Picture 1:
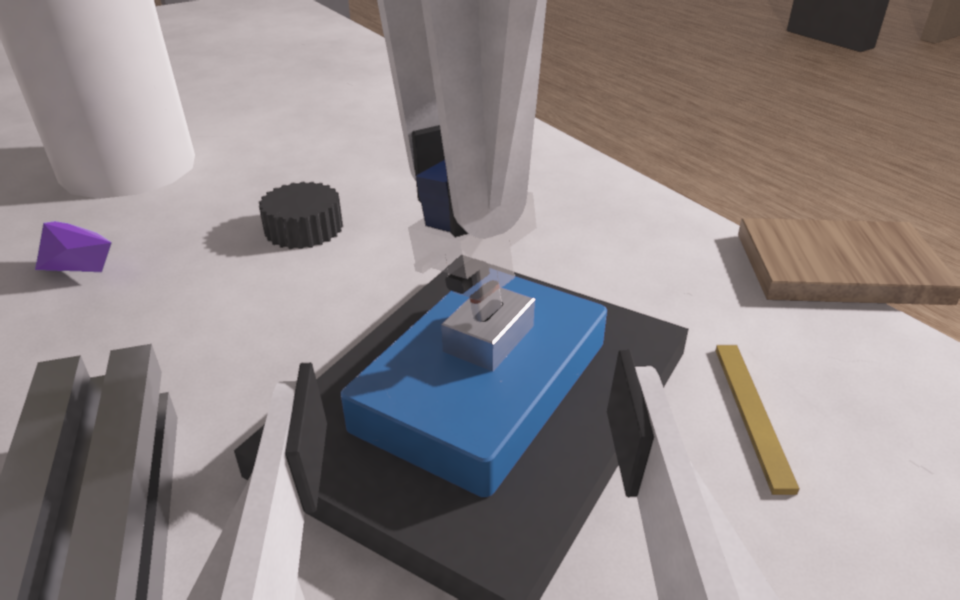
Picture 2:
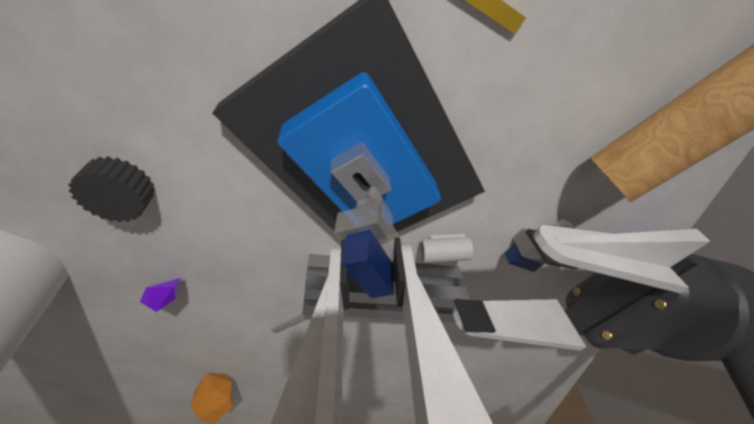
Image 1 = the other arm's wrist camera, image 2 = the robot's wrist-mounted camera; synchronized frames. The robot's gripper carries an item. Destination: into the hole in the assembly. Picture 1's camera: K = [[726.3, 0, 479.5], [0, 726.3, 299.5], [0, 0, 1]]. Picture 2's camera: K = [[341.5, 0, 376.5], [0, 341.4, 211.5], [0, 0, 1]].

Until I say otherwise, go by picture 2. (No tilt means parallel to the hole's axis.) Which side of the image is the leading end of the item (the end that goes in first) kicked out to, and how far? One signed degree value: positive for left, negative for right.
-7°

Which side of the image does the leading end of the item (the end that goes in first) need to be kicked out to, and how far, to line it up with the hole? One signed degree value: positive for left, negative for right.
7°

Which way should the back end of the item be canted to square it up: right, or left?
It should be canted right.

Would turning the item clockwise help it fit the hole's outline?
No.

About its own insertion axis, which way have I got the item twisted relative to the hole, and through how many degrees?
Clockwise, through 8 degrees.

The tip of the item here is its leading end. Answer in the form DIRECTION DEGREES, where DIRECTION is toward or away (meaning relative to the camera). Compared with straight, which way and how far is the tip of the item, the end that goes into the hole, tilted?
toward 5

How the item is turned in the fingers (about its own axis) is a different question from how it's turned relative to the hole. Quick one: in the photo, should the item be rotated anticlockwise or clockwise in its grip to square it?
It should be rotated clockwise in its grip.

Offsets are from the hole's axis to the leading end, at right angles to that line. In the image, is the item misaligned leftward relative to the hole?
No

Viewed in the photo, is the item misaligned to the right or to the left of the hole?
Right

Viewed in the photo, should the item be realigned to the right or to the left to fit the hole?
Left

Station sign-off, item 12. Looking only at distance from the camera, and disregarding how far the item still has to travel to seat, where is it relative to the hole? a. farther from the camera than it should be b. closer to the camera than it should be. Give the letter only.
a

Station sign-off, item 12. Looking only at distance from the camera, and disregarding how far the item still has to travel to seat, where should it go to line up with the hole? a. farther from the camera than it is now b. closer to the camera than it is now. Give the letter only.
b
